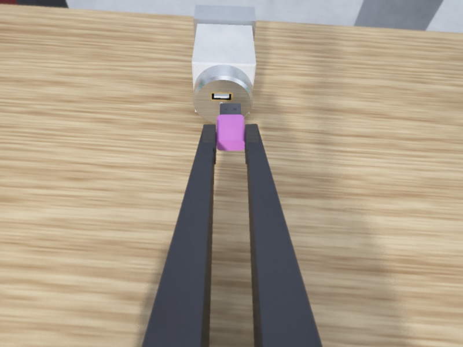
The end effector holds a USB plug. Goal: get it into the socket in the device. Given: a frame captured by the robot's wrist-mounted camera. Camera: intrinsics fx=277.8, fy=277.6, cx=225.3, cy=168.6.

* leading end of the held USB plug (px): (230, 106)
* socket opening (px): (221, 96)
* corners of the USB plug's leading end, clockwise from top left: (220, 103), (240, 102), (240, 108), (220, 109)
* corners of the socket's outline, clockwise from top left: (211, 93), (231, 93), (231, 100), (211, 99)
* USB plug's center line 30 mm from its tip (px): (230, 143)
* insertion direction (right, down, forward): [0.01, -0.79, 0.62]
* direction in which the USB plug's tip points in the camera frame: [0.01, -0.79, 0.62]
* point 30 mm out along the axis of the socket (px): (220, 129)
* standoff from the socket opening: 15 mm
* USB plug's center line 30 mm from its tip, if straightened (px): (230, 143)
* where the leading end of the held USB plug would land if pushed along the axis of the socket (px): (230, 90)
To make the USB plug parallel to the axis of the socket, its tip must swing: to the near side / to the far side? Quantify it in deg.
0.0 degrees
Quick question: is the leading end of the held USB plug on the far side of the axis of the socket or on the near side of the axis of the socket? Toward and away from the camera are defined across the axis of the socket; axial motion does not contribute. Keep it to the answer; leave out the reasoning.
near side
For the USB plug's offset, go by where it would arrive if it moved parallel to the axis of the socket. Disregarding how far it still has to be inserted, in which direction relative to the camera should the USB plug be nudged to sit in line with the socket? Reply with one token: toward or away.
away
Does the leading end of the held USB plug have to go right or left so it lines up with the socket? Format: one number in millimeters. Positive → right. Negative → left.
-5
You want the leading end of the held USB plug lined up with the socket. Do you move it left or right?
left
